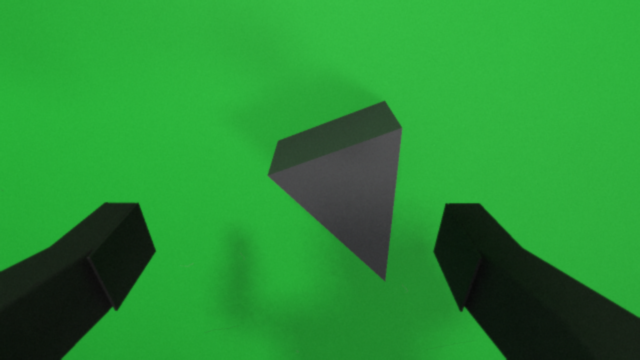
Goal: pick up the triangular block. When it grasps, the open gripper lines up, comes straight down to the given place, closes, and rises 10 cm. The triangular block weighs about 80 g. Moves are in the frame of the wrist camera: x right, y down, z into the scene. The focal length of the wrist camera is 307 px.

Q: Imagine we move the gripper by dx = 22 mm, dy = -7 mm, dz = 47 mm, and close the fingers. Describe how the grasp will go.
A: It's held firmly, and lifts cleanly.

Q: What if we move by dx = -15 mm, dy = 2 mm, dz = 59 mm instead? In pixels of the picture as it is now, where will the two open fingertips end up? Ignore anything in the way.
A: (183, 214) and (361, 214)

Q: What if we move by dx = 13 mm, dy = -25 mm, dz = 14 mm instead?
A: (206, 151) and (459, 152)

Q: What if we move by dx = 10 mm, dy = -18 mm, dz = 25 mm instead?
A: (210, 172) and (439, 172)

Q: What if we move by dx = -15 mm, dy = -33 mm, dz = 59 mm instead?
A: (183, 142) and (362, 142)
